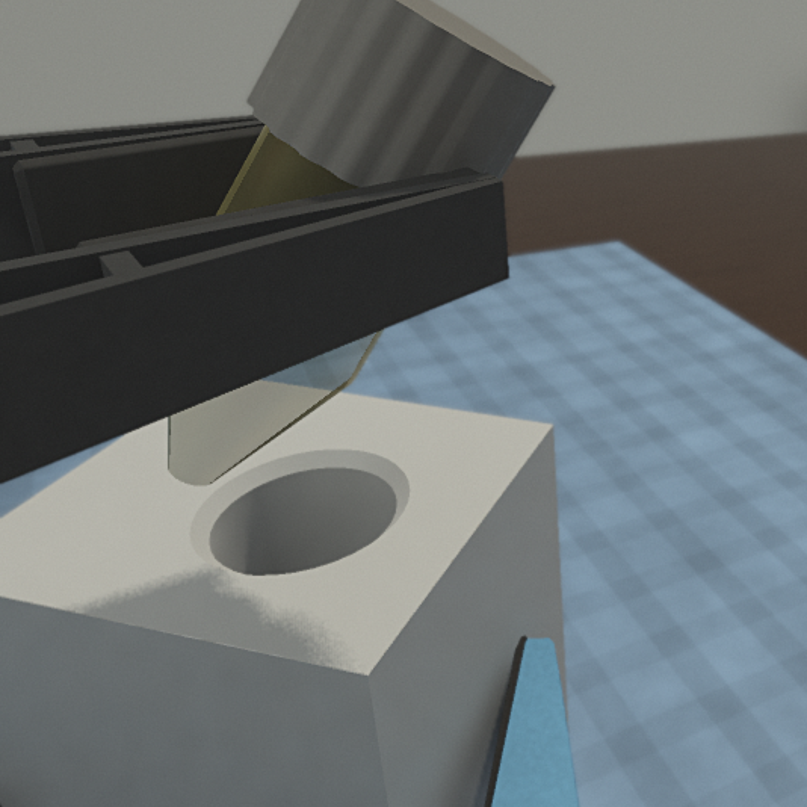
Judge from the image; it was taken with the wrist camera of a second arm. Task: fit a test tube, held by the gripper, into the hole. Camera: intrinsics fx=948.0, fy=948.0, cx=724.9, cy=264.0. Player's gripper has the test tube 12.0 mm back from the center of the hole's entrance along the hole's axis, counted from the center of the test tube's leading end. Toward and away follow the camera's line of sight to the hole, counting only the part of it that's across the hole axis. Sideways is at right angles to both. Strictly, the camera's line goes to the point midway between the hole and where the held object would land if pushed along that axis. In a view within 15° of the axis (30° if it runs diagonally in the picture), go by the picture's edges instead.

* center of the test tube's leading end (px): (191, 471)
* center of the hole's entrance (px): (304, 506)
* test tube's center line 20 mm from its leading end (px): (298, 283)
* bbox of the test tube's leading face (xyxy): [167, 457, 215, 485]
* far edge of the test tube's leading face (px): (191, 458)
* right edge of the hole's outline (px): (393, 482)
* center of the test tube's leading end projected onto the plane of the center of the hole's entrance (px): (216, 579)
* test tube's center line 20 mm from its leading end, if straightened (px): (144, 262)
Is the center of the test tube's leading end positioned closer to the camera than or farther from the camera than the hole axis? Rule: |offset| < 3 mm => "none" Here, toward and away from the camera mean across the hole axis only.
closer
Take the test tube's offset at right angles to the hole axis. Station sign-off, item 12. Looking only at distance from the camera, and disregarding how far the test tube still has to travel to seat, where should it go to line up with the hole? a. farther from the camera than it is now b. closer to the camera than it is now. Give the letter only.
a
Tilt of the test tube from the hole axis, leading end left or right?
left
